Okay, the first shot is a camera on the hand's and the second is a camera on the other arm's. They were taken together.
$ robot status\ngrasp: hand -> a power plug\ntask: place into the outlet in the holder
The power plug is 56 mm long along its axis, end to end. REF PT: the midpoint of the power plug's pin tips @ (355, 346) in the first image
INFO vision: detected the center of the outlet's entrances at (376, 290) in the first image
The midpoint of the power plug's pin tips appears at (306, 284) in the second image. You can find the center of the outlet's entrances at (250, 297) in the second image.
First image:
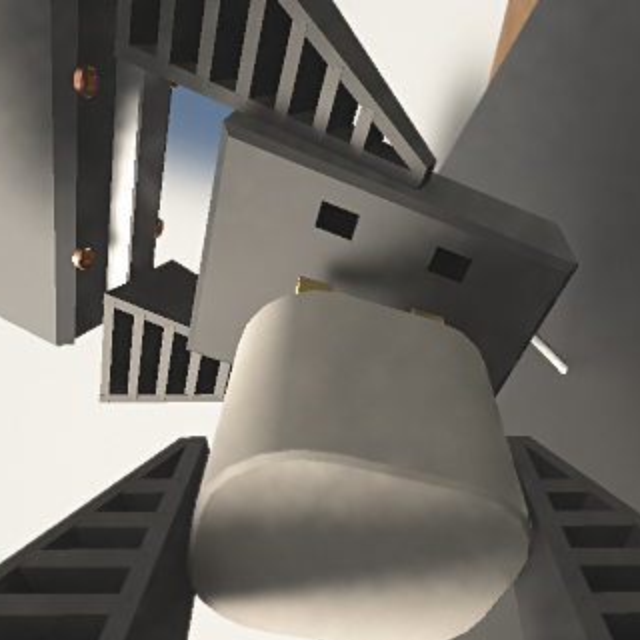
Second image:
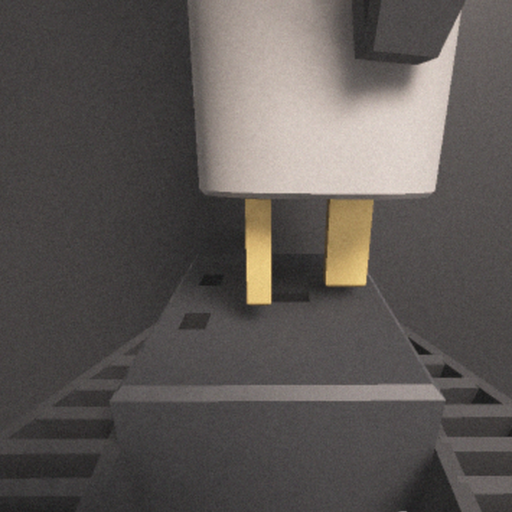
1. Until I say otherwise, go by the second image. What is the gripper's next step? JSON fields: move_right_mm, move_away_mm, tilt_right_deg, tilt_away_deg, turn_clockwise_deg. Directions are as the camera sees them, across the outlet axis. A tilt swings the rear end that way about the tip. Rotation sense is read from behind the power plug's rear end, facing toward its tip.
{"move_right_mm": -11.4, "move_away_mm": 0.0, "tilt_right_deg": -1, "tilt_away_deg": -5, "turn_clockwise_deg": 2}
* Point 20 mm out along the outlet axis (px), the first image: (369, 341)
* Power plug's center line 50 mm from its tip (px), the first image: (355, 538)
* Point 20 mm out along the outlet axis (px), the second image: (247, 195)
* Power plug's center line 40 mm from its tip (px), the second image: (315, 46)
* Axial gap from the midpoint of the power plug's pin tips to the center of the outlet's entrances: 3 mm
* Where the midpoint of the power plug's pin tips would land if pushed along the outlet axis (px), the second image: (306, 297)
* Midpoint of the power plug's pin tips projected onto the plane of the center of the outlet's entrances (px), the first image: (356, 339)
